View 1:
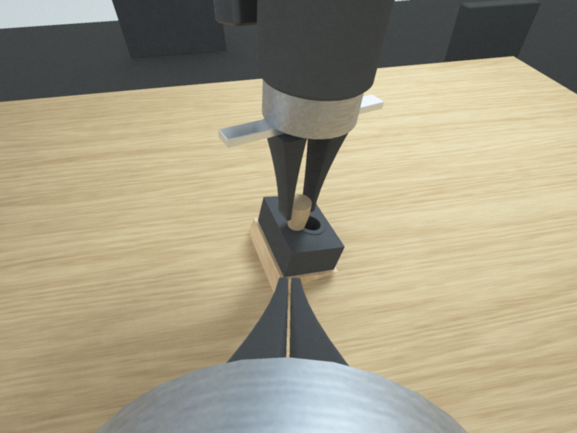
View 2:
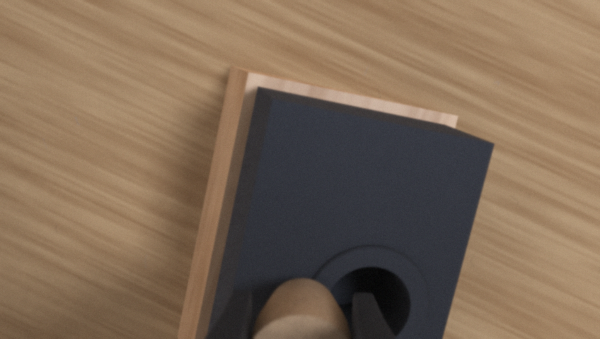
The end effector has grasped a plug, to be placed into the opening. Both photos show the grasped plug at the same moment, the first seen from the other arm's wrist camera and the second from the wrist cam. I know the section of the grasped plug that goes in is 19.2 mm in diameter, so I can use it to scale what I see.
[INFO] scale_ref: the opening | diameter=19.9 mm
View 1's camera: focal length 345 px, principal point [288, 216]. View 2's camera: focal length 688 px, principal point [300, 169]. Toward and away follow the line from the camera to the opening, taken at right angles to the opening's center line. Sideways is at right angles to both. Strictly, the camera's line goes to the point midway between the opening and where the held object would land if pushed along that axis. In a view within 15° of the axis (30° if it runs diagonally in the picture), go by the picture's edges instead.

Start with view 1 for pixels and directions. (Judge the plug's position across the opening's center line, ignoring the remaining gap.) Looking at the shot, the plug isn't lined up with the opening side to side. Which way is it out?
Left

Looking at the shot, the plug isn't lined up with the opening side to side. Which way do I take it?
Right

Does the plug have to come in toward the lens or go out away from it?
out

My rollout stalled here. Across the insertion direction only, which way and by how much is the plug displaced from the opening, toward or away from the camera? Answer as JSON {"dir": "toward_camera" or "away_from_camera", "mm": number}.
{"dir": "toward_camera", "mm": 11}

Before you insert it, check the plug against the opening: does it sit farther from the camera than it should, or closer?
Closer

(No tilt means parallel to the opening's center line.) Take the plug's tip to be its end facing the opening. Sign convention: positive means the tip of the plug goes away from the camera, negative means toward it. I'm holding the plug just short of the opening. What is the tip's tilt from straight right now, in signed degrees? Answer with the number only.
7.0

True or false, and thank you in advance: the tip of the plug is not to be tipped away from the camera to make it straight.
True

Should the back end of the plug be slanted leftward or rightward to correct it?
It should be slanted rightward.

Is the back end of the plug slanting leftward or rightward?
It slants leftward.
